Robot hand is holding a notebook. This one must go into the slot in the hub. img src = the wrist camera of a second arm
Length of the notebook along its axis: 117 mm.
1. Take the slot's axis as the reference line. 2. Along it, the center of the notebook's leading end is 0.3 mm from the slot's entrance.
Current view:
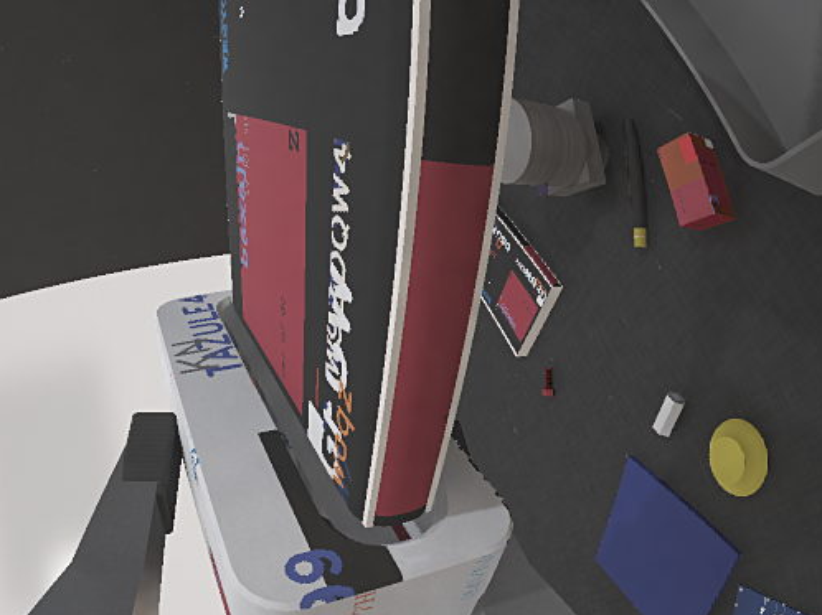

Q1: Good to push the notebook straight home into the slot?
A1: Yes. It's lined up and straight, so guide it straight in.
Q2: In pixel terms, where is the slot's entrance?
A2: (304,375)
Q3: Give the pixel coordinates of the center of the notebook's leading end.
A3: (306,376)
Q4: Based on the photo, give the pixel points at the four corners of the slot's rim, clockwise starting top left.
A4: (216,299), (281,290), (456,519), (347,548)
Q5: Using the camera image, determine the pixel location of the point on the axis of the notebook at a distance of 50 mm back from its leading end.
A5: (311,120)
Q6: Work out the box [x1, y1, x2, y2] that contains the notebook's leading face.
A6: [236, 297, 425, 527]
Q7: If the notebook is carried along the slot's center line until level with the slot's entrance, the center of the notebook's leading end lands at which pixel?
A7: (306,378)
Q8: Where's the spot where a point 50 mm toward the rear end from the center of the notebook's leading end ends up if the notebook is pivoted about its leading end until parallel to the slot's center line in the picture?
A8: (311,120)
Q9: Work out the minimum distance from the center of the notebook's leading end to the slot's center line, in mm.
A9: 0.9 mm
